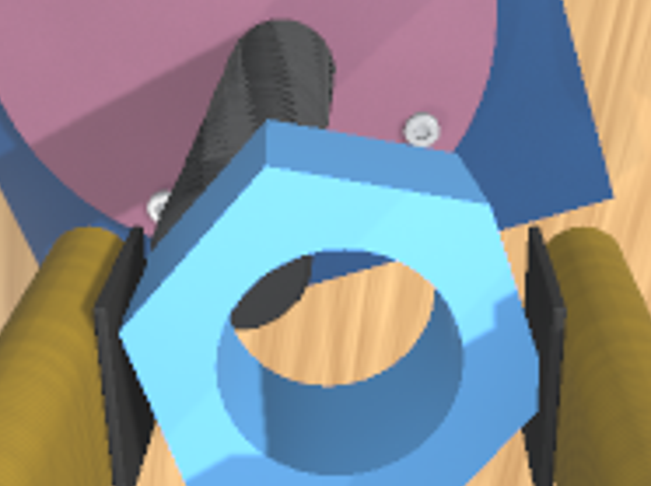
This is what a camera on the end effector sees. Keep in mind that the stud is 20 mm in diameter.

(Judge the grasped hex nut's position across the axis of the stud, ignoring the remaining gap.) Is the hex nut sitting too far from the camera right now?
No

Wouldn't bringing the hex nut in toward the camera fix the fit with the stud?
No

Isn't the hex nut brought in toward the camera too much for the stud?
Yes

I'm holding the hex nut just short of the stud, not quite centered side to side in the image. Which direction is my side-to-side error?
Rightward.

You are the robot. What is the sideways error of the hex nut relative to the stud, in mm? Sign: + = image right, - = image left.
+11.3 mm

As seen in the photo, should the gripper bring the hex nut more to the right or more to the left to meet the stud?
It should bring it more to the left.

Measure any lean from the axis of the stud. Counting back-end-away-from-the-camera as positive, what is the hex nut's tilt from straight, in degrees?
-8 degrees

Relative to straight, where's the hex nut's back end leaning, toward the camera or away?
It's leaning toward the camera.

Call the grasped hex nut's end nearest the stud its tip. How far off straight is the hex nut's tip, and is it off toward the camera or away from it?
8°, away from the camera

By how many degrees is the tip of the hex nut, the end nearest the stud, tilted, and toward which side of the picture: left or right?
4° to the left

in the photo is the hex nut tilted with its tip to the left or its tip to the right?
left
